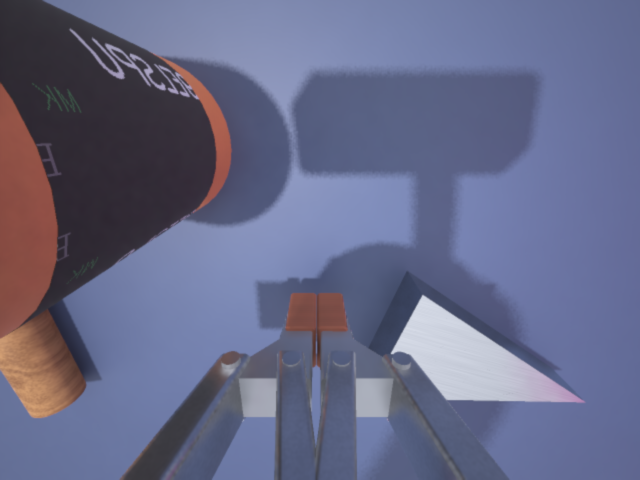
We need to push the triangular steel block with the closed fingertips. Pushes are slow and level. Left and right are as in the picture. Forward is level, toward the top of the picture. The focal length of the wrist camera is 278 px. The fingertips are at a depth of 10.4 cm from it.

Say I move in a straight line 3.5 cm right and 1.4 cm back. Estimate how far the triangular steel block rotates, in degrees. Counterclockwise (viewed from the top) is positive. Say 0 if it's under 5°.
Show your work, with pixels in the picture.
The push goes from (316, 311) to (405, 341).
In the picture, it goes mostly right.
The center of mass is at (450, 351). Projected to the push's height, it's at (453, 357).
The push's line passes through the center of mass.
Pushing right, through the center of mass, slides it with almost no turn.
Answer: 0

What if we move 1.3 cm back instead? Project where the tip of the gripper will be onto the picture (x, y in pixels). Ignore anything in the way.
(316, 339)

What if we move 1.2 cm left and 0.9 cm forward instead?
(282, 291)
